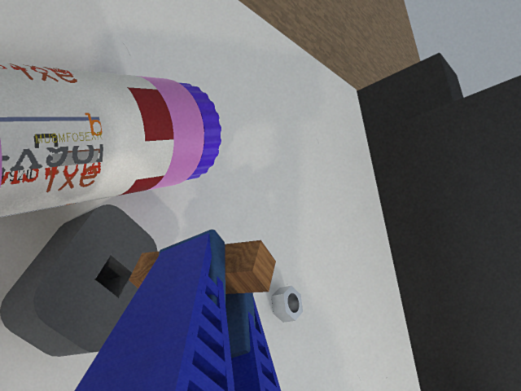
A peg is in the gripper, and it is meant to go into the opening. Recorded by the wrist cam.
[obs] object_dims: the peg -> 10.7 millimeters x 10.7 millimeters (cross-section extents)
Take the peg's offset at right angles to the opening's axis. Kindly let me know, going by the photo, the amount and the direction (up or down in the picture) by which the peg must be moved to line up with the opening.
Up, 2.8 mm
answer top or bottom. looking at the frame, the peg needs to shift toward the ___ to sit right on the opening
top
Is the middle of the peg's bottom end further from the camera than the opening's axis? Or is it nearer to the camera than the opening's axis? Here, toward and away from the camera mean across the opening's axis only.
Nearer
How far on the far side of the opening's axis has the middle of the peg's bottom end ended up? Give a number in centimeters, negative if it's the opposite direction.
-0.49
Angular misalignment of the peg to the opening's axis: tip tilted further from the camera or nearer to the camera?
Nearer
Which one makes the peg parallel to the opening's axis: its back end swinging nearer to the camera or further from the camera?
Nearer
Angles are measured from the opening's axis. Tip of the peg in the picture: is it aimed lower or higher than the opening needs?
higher
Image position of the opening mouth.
x=114, y=275
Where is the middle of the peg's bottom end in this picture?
x=145, y=275
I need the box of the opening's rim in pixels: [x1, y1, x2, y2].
[95, 254, 132, 297]
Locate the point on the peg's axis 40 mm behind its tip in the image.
x=246, y=267
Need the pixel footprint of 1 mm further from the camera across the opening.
2.3
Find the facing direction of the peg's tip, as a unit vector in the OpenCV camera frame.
[-0.88, 0.14, 0.46]
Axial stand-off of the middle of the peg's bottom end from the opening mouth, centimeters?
2.41 cm
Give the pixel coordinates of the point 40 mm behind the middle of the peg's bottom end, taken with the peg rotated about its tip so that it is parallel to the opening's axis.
x=230, y=251
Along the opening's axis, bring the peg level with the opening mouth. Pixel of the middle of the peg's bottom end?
x=105, y=286
